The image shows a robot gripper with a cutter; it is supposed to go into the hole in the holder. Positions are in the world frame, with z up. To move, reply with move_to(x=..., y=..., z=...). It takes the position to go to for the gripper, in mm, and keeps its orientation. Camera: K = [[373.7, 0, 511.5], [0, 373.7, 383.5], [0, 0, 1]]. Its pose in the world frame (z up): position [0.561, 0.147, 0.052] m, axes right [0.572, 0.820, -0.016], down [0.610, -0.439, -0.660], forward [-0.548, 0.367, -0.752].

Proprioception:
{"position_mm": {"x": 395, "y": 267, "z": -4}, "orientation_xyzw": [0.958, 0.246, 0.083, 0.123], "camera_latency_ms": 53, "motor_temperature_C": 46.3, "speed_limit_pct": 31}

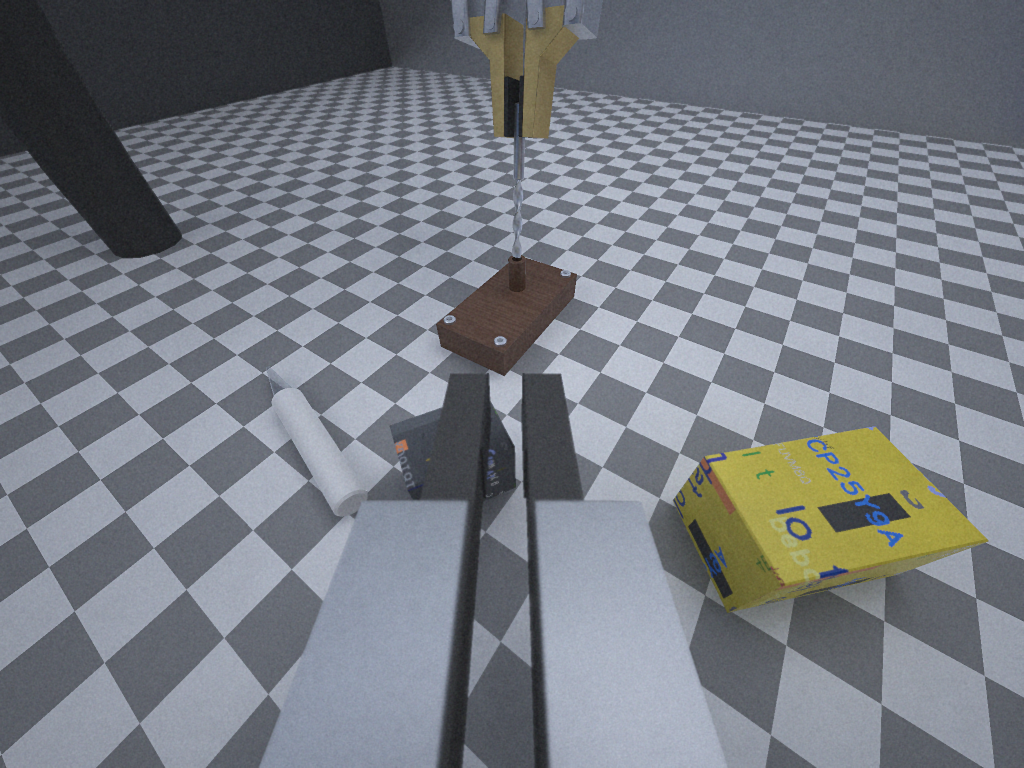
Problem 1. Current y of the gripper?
267 mm

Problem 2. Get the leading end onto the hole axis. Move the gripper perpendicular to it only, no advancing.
move_to(x=390, y=271, z=-4)

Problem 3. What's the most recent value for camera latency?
53 ms

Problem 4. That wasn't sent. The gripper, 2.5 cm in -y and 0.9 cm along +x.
move_to(x=404, y=242, z=-4)
